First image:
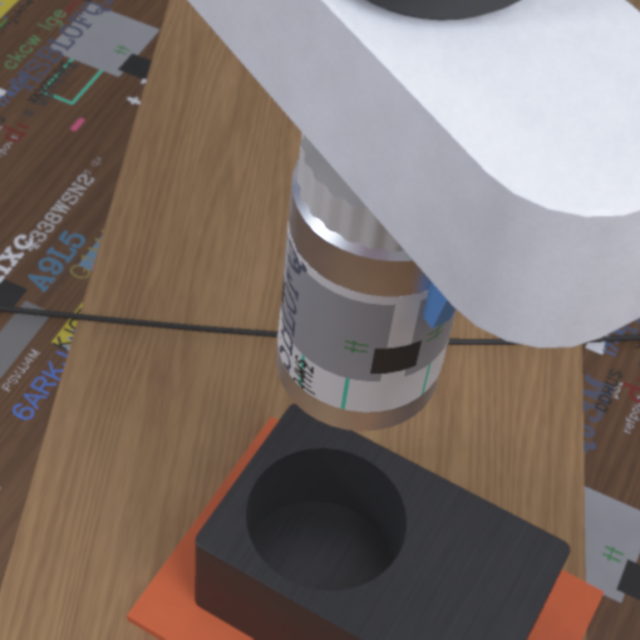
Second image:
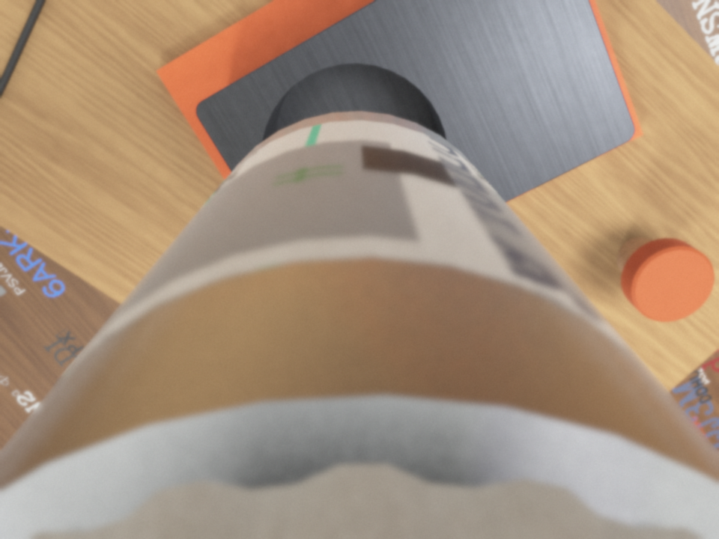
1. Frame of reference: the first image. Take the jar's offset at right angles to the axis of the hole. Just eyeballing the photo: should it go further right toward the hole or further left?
It should go further left.
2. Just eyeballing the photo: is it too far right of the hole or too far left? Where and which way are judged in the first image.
It's too far right.
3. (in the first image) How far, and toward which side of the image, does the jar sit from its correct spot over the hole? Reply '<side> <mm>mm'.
right 1.4mm
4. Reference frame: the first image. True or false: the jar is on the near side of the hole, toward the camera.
False
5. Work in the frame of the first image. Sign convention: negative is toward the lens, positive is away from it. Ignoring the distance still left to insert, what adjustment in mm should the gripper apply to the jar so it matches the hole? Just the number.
-1.4
